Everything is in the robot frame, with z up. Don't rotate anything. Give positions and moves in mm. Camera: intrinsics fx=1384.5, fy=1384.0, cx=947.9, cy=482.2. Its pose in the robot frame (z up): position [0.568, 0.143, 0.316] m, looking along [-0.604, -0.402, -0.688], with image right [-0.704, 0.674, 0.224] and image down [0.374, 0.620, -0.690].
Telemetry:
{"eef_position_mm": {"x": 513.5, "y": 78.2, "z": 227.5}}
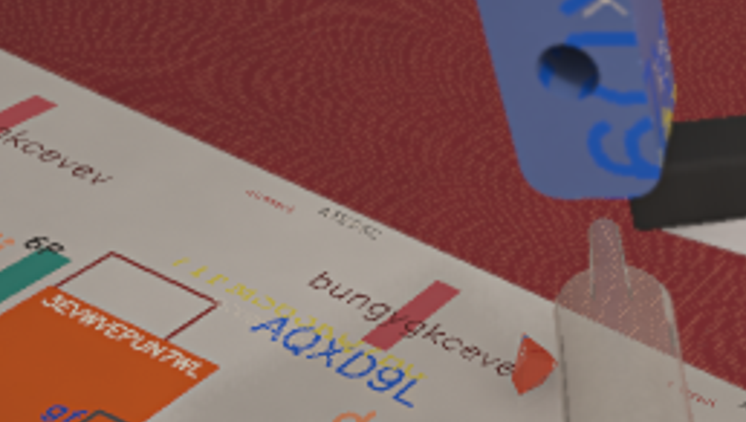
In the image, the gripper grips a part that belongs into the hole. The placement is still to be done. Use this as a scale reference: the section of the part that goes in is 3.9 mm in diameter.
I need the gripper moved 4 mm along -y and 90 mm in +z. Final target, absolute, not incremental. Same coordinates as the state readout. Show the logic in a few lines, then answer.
Now at {"x": 513.5, "y": 78.2, "z": 227.5}
Move by {"x": 0.0, "y": -4.0, "z": 90.0}
x: 513.5 + 0.0 = 513.5
y: 78.2 - 4.0 = 74.2
z: 227.5 + 90.0 = 317.5
Answer: {"x": 513.5, "y": 74.2, "z": 317.5}

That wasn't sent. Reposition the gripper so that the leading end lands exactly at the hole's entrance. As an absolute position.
{"x": 512.4, "y": 68.8, "z": 241.1}
